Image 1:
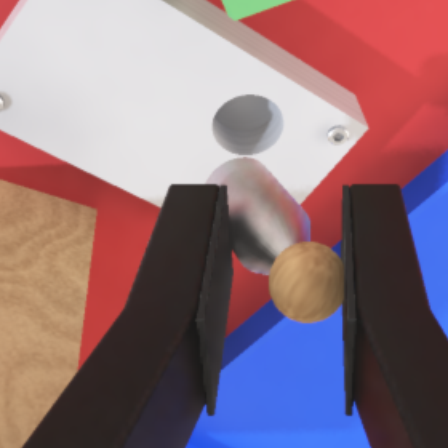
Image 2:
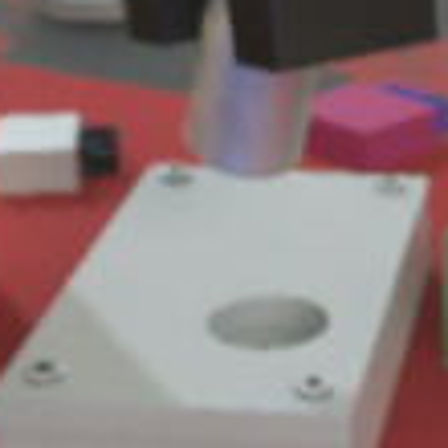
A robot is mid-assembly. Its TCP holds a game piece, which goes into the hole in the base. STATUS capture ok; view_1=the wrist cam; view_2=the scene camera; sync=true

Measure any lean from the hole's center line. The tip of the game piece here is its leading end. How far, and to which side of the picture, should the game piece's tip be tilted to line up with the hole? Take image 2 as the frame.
12° to the right
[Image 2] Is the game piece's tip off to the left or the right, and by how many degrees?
The left, 12°
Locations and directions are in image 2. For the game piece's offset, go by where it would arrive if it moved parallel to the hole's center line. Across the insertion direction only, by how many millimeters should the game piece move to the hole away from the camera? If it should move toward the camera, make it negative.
-4.1 mm
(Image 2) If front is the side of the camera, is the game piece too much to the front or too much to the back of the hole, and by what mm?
Too much to the back, 4.1 mm.
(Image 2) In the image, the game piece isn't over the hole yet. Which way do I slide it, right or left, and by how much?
Right, 2.1 mm
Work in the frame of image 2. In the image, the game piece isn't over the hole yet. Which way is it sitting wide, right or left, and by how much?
Left, 2.1 mm
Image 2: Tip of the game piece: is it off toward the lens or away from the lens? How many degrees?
Away from the lens, 14°
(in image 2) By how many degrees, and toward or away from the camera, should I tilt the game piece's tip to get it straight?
14 degrees, toward the camera.
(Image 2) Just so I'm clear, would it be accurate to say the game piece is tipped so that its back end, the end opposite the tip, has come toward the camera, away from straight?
Yes
